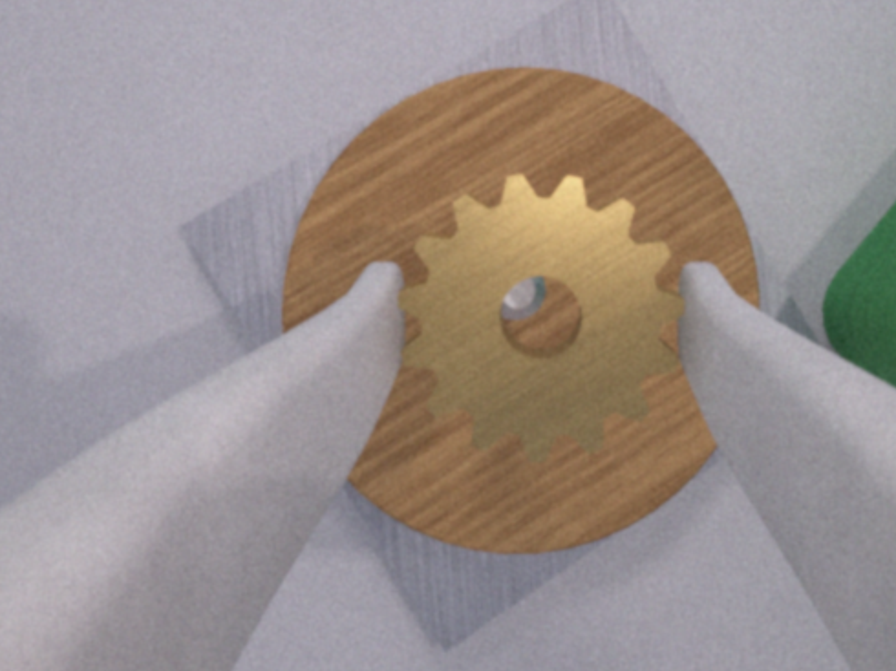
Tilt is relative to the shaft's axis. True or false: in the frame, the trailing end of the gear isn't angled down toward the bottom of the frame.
False

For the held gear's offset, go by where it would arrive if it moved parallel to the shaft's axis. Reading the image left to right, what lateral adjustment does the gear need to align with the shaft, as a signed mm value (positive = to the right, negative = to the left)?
-2.3 mm

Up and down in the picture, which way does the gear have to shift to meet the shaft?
Up

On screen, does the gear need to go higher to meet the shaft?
Yes

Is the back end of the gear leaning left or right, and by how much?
Left, 9°
